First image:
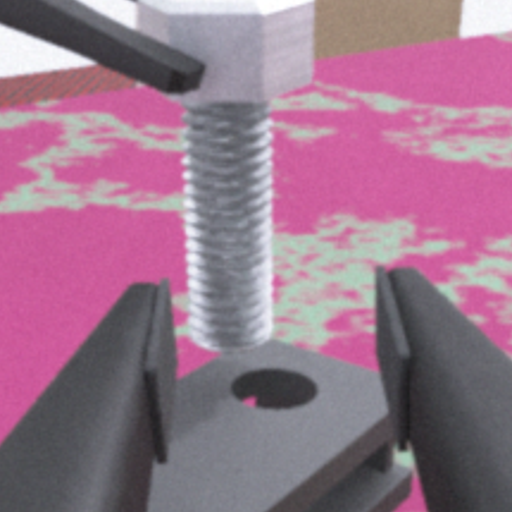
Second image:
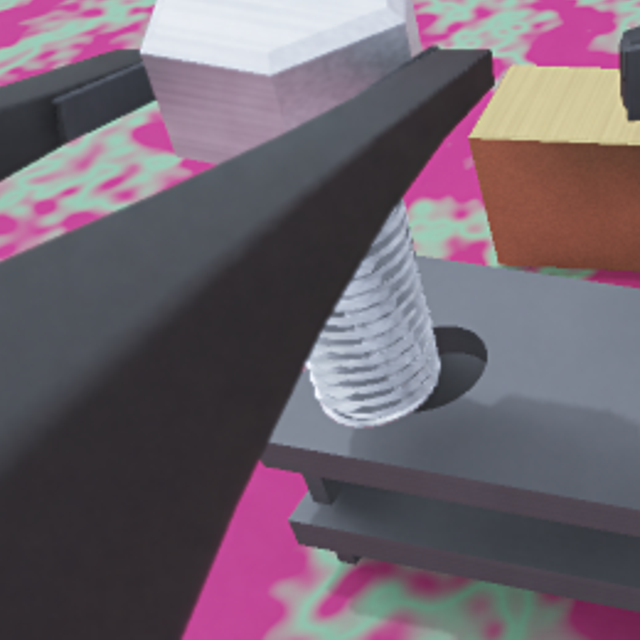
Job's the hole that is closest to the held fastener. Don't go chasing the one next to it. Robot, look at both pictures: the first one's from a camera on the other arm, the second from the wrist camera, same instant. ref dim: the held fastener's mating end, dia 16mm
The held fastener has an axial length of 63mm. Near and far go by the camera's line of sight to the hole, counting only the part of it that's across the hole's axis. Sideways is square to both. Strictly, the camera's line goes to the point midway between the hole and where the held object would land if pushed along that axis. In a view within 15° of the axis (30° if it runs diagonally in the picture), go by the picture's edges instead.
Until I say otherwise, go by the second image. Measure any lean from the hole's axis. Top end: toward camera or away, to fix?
away

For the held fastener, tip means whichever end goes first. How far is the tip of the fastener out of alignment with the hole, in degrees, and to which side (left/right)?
3 degrees, left

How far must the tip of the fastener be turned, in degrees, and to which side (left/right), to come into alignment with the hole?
3 degrees, right

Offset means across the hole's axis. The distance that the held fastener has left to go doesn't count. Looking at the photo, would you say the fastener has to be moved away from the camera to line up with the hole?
Yes

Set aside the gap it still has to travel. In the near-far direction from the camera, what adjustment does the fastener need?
Move it farther from the camera.

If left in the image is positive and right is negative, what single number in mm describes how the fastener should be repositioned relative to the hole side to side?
-7 mm

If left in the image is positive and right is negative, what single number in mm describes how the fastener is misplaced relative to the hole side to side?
+7 mm

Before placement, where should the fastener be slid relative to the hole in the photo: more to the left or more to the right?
It should be slid more to the right.
